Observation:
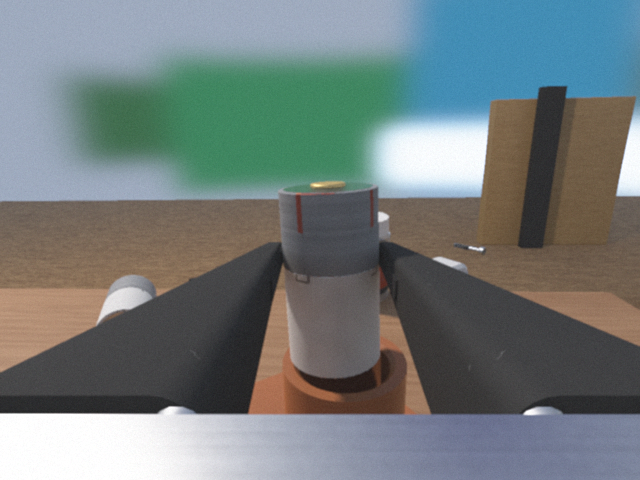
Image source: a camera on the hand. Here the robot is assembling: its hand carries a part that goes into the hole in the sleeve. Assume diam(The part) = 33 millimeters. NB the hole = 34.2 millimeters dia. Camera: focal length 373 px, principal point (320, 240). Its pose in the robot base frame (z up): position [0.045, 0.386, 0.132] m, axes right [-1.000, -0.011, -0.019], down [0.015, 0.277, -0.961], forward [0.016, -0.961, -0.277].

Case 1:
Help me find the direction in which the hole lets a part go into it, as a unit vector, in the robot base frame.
[0.00, 0.00, -1.00]
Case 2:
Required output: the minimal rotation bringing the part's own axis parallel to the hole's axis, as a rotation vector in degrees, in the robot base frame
[-2, -2, 0]
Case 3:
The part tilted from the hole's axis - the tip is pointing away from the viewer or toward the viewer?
toward
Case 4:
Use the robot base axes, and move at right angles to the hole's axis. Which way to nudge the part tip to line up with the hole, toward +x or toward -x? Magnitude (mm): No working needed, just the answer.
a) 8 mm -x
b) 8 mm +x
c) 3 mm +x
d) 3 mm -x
d
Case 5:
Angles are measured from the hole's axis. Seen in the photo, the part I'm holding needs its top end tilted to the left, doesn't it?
No
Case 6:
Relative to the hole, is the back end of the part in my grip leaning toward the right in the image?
No
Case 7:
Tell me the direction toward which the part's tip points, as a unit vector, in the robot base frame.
[-0.03, 0.04, -1.00]
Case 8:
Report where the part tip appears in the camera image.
(335, 352)
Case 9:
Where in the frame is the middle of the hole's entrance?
(344, 359)
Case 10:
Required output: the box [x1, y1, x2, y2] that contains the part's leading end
[290, 331, 379, 378]
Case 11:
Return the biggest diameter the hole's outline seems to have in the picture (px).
93 px
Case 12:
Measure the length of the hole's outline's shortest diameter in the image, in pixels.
54 px
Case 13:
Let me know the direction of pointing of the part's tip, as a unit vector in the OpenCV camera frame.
[0.05, 0.97, 0.24]
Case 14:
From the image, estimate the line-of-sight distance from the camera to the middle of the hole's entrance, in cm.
14.6 cm
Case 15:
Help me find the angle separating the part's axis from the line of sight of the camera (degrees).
59°
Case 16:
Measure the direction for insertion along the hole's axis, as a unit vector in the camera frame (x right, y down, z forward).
[0.02, 0.96, 0.28]
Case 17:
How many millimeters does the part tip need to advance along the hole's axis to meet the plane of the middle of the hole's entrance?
3 mm
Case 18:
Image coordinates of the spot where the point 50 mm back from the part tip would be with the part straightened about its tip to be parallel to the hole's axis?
(333, 220)
